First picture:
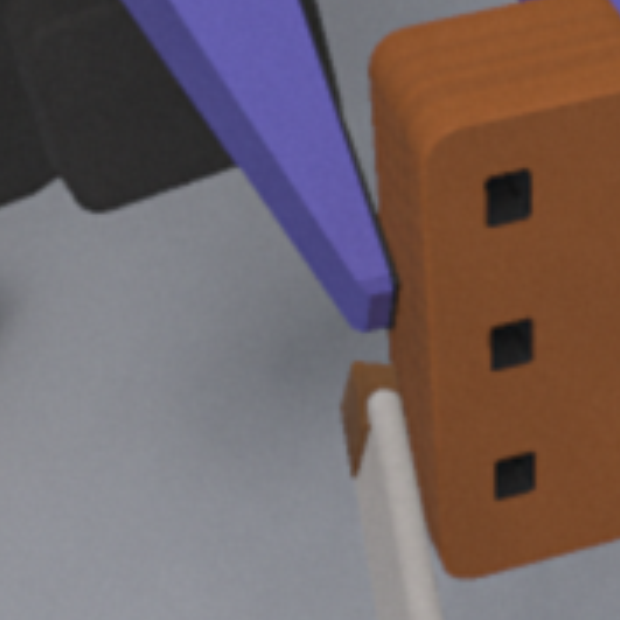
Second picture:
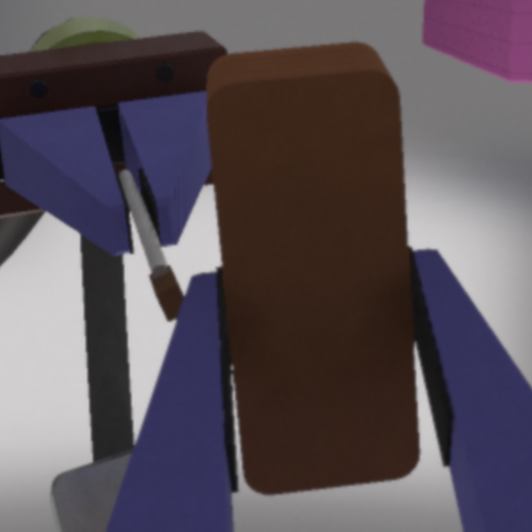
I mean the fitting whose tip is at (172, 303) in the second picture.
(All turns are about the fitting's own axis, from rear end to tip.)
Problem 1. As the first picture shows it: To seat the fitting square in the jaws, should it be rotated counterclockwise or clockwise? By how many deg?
counterclockwise, 17°
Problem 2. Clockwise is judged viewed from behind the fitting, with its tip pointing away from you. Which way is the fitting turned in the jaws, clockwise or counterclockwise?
clockwise
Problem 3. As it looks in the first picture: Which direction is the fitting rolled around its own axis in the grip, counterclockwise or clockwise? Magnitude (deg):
clockwise, 17°
